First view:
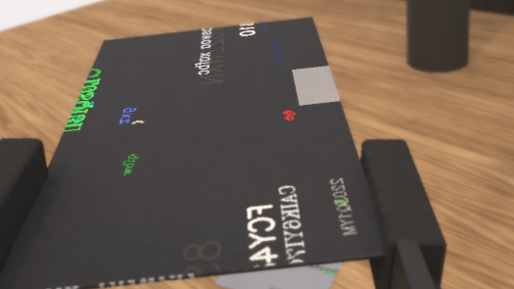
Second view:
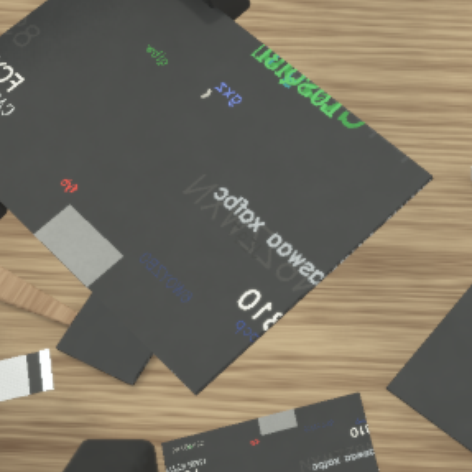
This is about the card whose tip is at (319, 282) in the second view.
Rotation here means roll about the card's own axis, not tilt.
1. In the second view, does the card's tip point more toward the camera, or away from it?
toward
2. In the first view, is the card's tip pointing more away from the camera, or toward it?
away
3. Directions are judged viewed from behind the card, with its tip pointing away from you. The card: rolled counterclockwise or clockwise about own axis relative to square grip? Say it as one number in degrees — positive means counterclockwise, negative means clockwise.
5
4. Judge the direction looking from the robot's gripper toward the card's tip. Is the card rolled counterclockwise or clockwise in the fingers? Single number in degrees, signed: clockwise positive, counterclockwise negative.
-5
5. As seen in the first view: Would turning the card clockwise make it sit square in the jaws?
yes
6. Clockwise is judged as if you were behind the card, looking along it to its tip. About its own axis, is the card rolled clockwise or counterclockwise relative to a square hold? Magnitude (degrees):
5° counterclockwise
